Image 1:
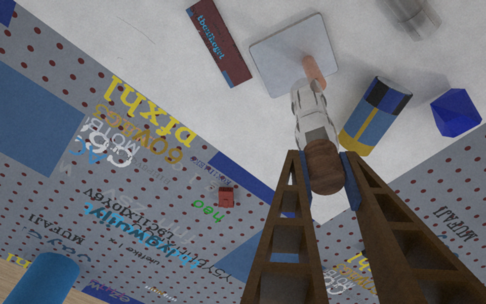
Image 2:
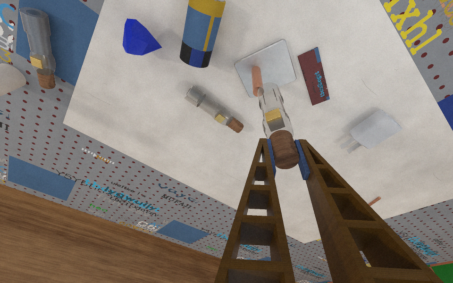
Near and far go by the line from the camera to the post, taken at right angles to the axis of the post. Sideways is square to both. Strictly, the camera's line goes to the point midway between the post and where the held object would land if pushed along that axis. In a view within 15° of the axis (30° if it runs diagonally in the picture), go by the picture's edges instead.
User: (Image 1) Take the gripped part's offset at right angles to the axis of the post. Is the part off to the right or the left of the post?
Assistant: It's off to the left.
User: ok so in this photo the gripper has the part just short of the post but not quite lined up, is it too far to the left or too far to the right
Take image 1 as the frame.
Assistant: too far to the left
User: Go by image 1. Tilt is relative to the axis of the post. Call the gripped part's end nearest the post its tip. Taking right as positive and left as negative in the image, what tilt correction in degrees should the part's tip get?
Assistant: -2°
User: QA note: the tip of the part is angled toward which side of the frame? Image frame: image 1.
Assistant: Right
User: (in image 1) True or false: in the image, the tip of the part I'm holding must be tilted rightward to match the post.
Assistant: False
